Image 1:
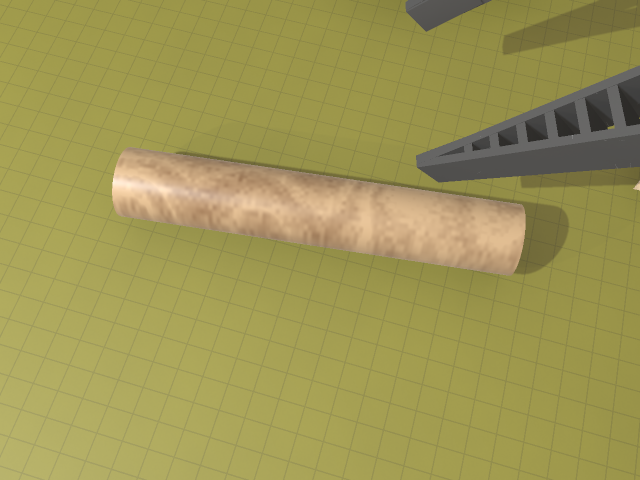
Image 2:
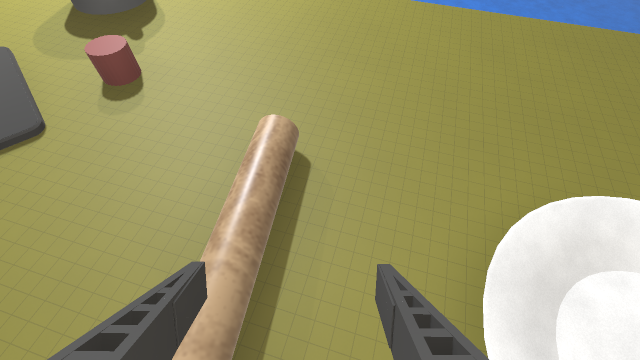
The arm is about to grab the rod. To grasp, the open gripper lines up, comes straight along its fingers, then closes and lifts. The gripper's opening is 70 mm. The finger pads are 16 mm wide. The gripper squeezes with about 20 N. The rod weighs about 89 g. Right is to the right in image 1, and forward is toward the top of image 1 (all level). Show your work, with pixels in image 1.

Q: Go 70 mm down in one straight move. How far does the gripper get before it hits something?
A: Path of the gripper's tip: [421, 89] to [400, 170]
Height above the table: 60 mm to -11 mm
After 22 mm, a finger hits the rod at [429, 205].
Answer: About 22 mm
